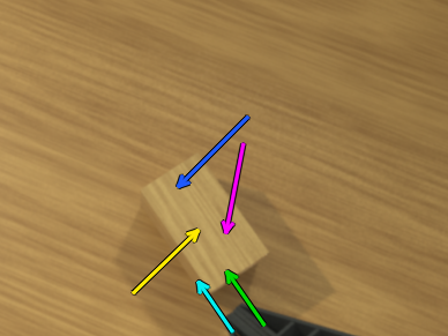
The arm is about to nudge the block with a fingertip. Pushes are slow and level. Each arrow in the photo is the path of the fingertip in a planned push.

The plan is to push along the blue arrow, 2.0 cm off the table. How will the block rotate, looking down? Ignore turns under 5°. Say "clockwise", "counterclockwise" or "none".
counterclockwise
